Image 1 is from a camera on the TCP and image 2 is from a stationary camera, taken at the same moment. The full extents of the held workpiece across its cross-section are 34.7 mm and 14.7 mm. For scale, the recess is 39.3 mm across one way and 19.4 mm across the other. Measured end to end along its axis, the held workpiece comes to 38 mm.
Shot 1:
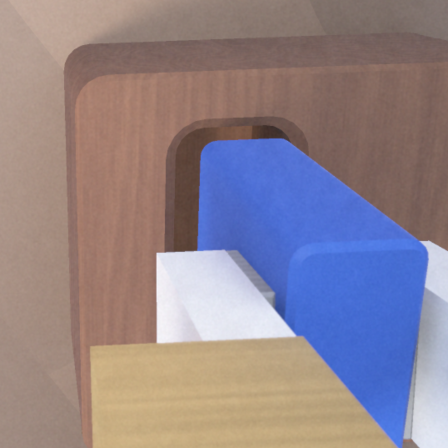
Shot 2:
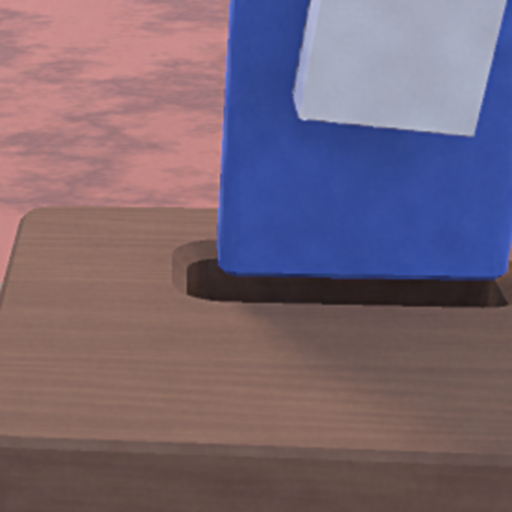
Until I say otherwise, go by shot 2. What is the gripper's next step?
It's lined up and straight, so slide it straight in.

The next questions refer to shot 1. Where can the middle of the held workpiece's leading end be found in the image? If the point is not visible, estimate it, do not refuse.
[240, 238]

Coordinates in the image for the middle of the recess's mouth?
[233, 242]

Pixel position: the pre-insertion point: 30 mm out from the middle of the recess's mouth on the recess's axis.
[305, 345]

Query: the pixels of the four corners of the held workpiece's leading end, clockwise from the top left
[204, 144], [287, 141], [274, 325], [198, 328]

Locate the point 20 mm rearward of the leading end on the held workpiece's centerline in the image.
[286, 301]

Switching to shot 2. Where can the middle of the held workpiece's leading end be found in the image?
[356, 259]

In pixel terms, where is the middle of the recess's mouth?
[342, 271]

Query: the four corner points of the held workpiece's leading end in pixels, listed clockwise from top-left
[222, 241], [482, 244], [502, 280], [225, 275]

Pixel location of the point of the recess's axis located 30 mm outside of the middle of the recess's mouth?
[366, 34]

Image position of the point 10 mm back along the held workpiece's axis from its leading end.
[363, 183]

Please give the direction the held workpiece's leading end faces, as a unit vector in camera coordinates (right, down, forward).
[0.04, 0.89, 0.45]

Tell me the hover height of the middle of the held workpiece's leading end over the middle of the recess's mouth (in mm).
1.8

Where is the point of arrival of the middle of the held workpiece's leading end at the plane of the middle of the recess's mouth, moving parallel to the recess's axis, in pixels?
[354, 273]

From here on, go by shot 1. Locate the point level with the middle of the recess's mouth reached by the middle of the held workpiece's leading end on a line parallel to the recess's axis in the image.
[237, 234]
